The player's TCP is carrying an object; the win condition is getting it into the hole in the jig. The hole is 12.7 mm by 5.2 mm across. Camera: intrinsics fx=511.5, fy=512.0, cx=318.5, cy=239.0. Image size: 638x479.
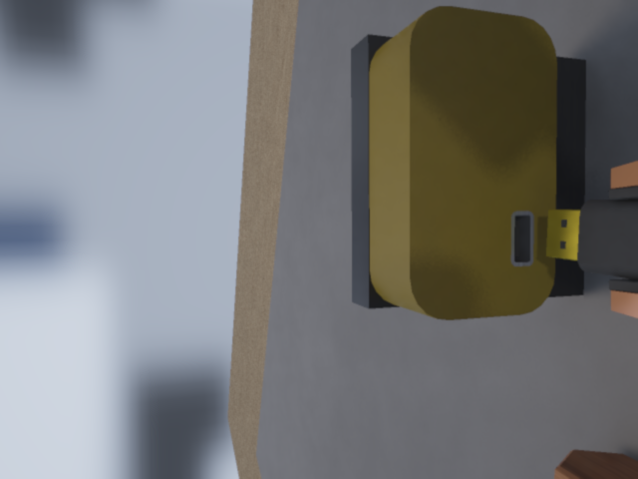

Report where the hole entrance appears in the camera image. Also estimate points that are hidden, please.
(522, 238)
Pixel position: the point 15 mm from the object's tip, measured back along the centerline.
(602, 236)
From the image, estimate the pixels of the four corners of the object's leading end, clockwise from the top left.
(547, 209), (561, 209), (559, 256), (545, 256)
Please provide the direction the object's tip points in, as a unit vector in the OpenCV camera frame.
[-0.31, -0.07, 0.95]
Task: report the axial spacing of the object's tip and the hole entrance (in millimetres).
7.4 mm
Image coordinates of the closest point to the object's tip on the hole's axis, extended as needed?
(542, 239)
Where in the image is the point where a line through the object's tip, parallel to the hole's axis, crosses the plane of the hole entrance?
(533, 232)
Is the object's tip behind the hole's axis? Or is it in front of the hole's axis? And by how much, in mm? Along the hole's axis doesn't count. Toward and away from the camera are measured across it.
Behind, 3.5 mm
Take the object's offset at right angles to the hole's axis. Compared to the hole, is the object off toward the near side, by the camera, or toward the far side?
Toward the far side, 3.5 mm.
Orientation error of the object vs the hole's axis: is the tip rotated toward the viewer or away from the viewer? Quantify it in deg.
Toward, 0.1°
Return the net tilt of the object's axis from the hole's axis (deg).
2.3°
